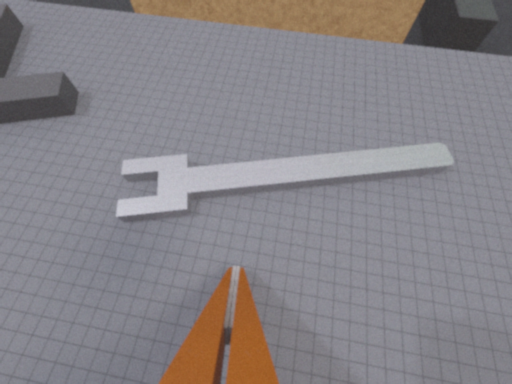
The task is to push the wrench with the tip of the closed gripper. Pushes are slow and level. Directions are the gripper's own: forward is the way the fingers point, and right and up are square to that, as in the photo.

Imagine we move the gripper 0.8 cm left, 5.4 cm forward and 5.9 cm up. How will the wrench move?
It slides, and turns clockwise by about 15° (seen from above).

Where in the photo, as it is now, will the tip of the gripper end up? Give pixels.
(229, 152)

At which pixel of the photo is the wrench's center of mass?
(275, 175)

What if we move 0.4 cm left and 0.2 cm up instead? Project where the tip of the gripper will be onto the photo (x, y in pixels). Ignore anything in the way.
(229, 270)
